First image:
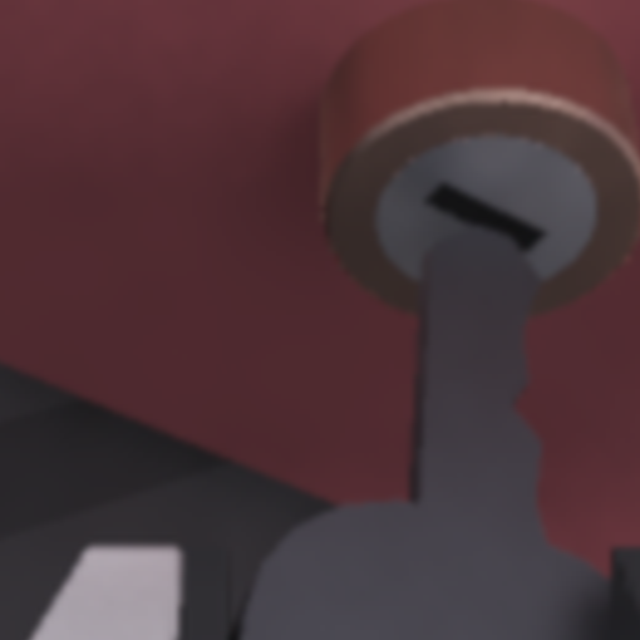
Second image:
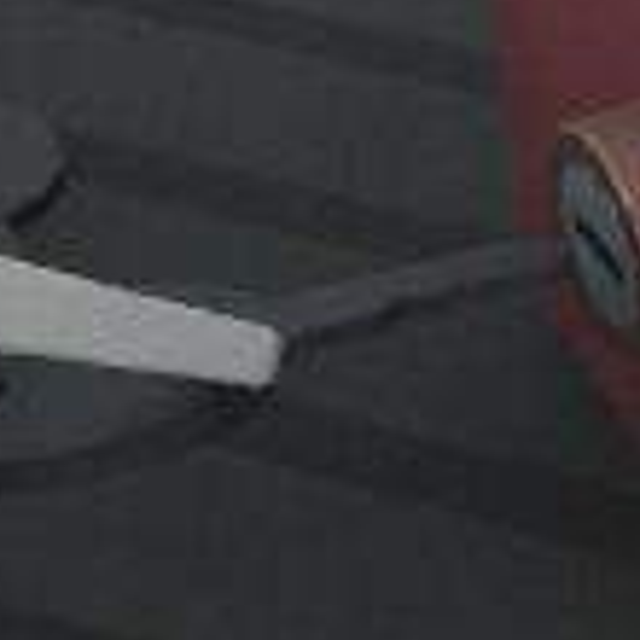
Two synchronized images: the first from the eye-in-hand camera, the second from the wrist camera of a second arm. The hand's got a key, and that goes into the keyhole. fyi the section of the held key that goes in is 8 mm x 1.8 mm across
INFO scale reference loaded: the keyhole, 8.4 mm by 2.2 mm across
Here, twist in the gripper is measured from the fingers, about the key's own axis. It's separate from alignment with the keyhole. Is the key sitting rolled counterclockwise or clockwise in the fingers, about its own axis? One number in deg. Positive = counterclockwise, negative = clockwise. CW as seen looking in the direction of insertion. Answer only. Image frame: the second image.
-19.5
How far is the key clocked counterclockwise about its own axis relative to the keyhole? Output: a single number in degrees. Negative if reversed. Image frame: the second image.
13.9
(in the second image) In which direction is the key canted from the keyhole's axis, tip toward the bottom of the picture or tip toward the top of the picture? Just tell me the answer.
Down
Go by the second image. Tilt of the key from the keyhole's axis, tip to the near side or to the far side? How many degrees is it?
Near side, 5.4 degrees
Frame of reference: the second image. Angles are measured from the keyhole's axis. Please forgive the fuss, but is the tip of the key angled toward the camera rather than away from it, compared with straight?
Yes
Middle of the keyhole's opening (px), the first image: [486, 217]
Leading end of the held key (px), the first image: [487, 241]
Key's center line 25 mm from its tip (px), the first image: [481, 550]
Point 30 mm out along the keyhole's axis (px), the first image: [534, 613]
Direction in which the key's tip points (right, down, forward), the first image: [0.10, -0.59, 0.80]
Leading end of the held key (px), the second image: [572, 255]
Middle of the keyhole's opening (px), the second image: [598, 247]
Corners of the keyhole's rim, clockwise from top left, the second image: [575, 209], [621, 264], [622, 286], [577, 231]
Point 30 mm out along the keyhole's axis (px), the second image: [234, 371]
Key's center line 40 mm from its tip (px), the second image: [54, 392]
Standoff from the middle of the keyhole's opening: 0.22 cm
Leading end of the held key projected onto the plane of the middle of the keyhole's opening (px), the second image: [598, 246]
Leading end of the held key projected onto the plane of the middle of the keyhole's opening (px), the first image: [484, 216]
